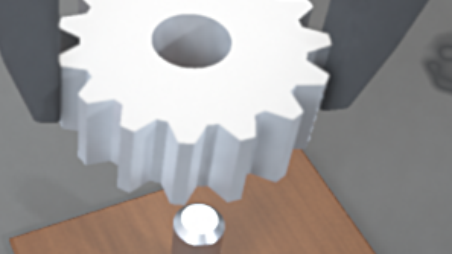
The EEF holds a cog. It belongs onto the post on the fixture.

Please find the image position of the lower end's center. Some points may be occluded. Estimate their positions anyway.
(182, 104)
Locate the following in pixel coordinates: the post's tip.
(199, 218)
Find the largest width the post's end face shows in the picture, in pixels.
35
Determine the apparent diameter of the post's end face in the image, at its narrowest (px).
27
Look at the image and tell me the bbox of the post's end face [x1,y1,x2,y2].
[182, 205, 216, 233]
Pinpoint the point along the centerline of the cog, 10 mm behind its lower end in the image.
(188, 58)
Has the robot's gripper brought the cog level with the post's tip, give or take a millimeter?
no
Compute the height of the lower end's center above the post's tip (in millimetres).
29
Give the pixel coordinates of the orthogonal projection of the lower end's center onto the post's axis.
(211, 108)
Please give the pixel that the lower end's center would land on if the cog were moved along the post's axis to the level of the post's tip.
(174, 214)
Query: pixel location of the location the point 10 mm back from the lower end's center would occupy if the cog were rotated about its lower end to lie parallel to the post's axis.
(186, 58)
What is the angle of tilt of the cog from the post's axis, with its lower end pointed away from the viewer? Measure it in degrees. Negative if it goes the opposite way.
-0.5
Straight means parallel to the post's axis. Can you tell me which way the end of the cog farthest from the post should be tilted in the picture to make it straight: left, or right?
Left
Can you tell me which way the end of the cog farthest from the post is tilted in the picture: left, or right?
Right
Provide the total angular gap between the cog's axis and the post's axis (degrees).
2.2
